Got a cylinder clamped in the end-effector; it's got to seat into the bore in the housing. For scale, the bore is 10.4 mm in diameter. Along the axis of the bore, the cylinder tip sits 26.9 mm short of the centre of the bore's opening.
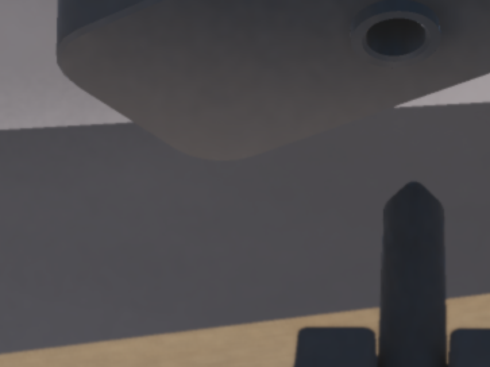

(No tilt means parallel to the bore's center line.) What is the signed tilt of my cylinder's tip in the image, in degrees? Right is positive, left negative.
5°
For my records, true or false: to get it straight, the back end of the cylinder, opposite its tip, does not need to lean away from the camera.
False
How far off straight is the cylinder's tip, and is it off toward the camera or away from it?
21°, away from the camera
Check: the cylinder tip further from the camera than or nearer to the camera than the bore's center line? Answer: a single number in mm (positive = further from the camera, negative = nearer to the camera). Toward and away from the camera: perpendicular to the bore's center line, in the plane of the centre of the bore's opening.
3
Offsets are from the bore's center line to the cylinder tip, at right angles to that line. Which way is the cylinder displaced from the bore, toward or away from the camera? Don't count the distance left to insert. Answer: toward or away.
away
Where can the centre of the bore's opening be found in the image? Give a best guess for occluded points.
(396, 40)
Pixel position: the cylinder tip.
(414, 189)
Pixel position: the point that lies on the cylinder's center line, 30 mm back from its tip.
(412, 329)
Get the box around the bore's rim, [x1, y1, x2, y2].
[366, 21, 426, 59]
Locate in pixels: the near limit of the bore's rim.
(394, 21)
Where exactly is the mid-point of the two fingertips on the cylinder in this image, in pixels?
(412, 358)
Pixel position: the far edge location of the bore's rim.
(398, 59)
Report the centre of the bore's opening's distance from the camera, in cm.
16.3 cm
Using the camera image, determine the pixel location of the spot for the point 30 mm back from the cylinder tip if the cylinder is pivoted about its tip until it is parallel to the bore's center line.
(434, 362)
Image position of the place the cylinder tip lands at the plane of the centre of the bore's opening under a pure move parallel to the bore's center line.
(398, 51)
